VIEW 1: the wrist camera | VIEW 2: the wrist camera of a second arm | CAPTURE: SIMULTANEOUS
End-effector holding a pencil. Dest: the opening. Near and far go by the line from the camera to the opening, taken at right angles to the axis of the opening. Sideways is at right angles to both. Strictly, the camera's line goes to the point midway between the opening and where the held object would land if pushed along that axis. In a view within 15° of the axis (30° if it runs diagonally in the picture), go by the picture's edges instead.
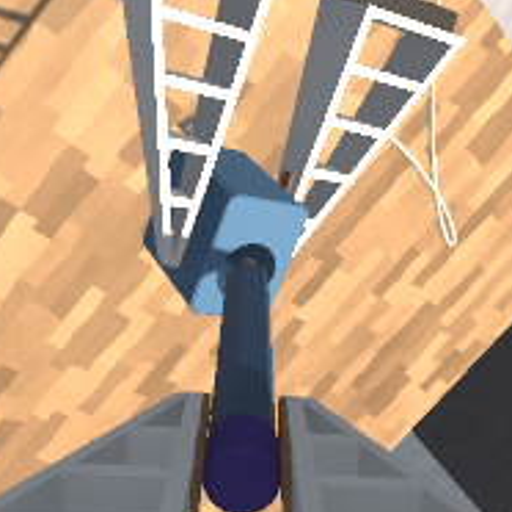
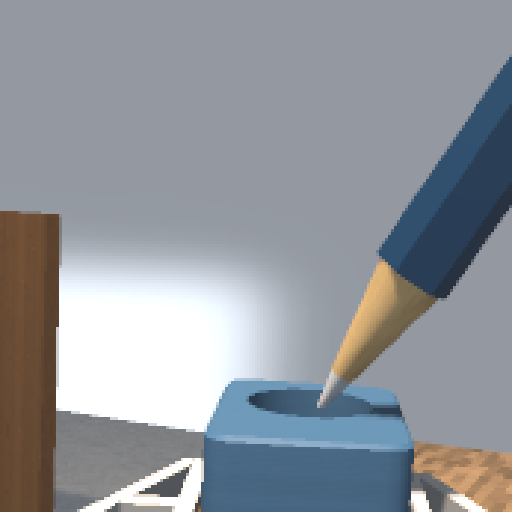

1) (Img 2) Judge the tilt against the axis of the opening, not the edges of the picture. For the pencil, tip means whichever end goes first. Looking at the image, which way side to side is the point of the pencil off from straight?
Left

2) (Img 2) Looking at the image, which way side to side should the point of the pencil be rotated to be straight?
Right

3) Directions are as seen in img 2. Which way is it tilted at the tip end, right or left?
left

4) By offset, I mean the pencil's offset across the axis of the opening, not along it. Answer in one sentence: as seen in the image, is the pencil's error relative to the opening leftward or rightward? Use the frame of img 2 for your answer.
Its error is rightward.

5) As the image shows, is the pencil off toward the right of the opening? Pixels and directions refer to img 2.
Yes

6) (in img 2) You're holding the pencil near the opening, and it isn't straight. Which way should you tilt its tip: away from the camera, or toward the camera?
toward

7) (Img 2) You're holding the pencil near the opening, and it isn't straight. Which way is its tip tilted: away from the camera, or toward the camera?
away

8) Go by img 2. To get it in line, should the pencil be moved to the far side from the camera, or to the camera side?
To the far side from the camera, 4 mm.

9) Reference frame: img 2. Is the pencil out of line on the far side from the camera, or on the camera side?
On the camera side, 4 mm.

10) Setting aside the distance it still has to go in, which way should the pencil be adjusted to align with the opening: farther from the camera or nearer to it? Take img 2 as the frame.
Farther
